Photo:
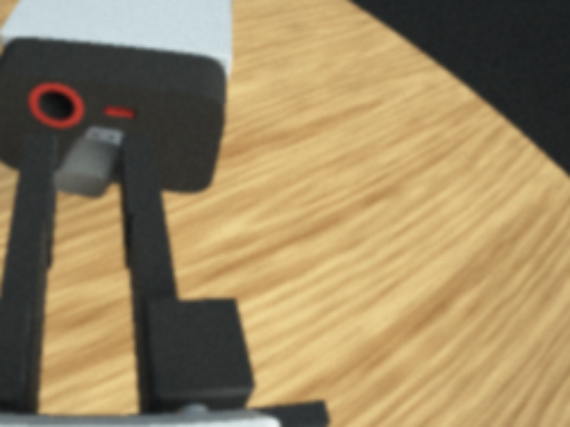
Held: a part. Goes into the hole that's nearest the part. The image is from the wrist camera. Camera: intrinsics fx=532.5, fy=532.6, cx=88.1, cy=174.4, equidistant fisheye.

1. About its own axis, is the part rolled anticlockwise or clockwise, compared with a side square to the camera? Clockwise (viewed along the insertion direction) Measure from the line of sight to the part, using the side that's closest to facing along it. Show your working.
Across its tip, its midline runs from (90, 132) to (124, 138)
Square to the camera, that would run from (91, 126) to (122, 144)
So it's rolled about 23° anticlockwise
So: anticlockwise

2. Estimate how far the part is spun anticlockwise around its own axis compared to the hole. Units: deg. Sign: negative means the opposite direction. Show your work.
Across its tip, its midline runs from (90, 132) to (124, 138)
Matched to the hole, that would run from (90, 132) to (124, 138)
So it's rolled about 0°
So: 0

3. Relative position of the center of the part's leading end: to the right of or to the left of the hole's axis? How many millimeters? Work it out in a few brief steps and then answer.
Tip at (107, 135), hole at (118, 113)
Gap along the axis ≈ 13.3 mm
Pushed straight in, it lands at (113, 110)
Its miss has a component of 5.4 px to the left
Scale that way ≈ 2.83 px/mm
Offset = 5.4 / 2.83 = 1.9 mm
So: left, 1.9 mm

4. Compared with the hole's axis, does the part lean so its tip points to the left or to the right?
right

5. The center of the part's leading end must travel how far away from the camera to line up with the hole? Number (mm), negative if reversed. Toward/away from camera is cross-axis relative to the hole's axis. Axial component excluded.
0.6

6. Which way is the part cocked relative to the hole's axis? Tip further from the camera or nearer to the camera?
further

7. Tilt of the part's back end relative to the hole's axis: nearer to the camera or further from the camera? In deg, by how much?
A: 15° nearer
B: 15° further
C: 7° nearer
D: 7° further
A

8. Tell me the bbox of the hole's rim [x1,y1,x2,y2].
[101, 105, 136, 120]

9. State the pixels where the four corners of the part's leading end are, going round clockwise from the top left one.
(90, 126), (125, 132), (124, 144), (89, 138)

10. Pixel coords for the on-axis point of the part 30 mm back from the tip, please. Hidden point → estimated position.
(82, 178)

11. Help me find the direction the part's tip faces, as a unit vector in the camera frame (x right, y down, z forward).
[0.27, -0.48, 0.83]

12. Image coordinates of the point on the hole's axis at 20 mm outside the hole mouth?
(108, 151)

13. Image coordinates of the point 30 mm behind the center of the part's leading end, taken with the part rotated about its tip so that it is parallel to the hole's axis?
(89, 201)

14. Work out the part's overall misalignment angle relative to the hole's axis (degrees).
16°
